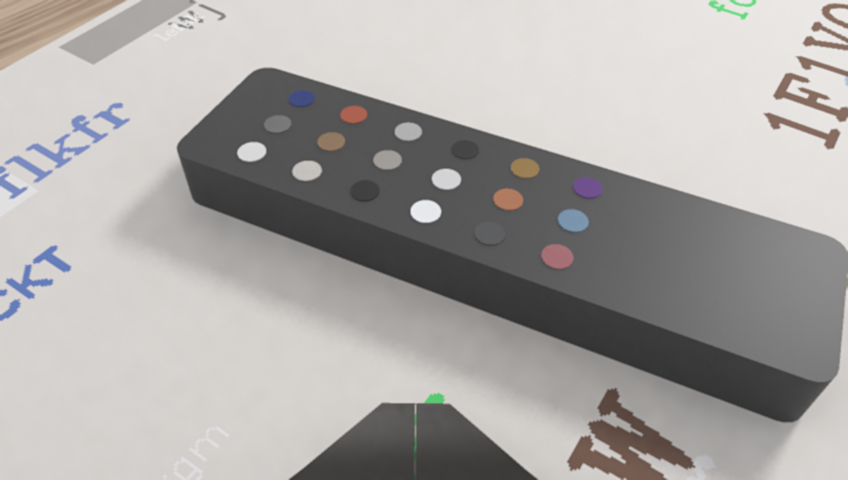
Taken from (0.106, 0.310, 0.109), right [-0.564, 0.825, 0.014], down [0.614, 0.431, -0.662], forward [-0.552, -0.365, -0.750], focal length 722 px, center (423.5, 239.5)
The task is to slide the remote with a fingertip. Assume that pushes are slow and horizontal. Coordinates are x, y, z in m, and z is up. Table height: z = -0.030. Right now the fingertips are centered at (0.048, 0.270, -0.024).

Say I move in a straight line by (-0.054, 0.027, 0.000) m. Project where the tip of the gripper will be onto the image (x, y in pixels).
(647, 298)

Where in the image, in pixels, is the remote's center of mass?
(489, 218)

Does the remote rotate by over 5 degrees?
Yes.

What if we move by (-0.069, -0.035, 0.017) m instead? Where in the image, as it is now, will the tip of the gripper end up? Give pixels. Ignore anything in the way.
(456, 109)
